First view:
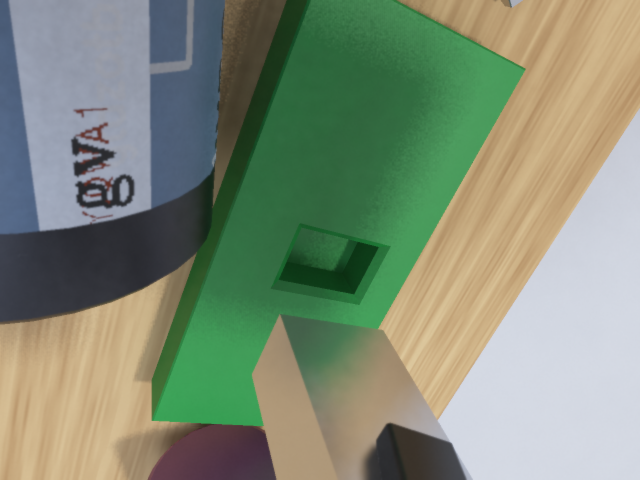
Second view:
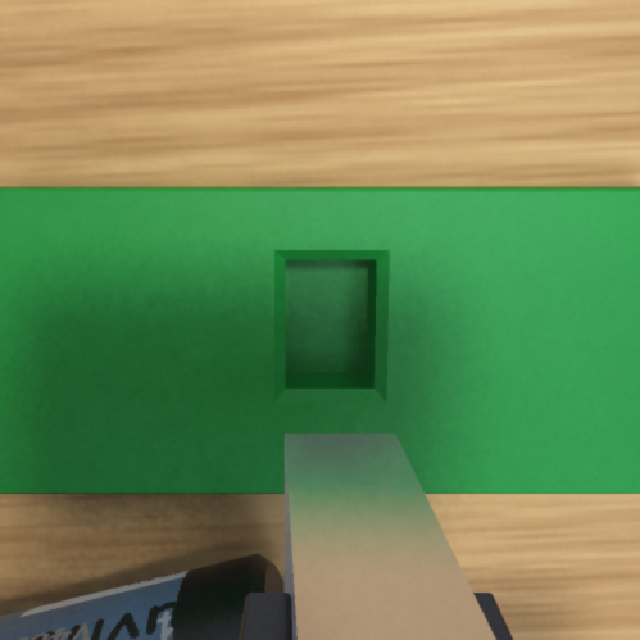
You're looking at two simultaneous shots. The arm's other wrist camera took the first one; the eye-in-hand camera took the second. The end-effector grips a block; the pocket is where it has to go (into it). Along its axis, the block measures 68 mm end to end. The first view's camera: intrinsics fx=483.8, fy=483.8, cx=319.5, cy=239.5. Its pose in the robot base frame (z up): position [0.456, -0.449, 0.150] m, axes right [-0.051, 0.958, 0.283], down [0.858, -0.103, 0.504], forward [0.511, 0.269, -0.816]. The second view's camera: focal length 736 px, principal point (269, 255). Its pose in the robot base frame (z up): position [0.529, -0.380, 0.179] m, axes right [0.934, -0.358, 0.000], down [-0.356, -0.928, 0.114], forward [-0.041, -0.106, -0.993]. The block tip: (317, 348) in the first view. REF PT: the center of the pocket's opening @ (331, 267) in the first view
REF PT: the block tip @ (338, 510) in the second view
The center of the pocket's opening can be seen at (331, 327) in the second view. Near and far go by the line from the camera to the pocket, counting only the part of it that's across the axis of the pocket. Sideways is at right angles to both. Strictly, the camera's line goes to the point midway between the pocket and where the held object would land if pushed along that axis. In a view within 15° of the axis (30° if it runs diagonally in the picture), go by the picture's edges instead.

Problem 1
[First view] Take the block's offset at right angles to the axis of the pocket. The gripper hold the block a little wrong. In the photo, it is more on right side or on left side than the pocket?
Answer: Left side

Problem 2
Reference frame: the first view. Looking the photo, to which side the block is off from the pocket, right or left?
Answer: Left

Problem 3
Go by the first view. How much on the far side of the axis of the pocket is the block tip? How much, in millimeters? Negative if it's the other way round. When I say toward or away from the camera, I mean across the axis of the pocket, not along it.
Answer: -13

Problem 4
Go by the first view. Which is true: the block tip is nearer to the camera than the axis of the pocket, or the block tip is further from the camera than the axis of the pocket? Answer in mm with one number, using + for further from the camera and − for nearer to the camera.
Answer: -13

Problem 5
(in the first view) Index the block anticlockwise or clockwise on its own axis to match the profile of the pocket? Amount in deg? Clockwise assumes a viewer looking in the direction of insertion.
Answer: 0 degrees

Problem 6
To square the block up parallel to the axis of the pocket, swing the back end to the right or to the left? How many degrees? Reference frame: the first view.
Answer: 0 degrees

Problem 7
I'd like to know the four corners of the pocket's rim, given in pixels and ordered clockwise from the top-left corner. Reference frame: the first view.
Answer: (303, 231), (381, 250), (356, 298), (280, 284)

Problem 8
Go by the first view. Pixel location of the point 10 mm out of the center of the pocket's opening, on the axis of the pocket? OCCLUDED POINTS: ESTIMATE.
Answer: (343, 288)

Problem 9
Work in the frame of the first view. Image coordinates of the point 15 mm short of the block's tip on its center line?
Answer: (342, 409)

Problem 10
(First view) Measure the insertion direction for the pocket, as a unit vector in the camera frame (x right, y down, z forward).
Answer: [-0.28, -0.50, 0.82]

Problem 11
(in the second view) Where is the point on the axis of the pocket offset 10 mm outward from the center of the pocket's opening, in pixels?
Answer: (336, 339)

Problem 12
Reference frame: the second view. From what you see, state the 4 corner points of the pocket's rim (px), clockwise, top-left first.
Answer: (285, 260), (378, 260), (376, 391), (285, 391)

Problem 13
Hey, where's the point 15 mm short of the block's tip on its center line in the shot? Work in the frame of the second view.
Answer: (350, 569)

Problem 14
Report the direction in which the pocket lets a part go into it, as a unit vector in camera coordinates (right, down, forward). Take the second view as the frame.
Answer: [0.00, -0.11, 0.99]

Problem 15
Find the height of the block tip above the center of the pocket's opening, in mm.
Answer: 37 mm

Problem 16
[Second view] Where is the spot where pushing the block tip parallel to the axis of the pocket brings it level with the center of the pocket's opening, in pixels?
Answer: (319, 418)

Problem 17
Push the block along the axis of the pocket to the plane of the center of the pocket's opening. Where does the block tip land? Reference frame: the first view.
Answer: (276, 248)
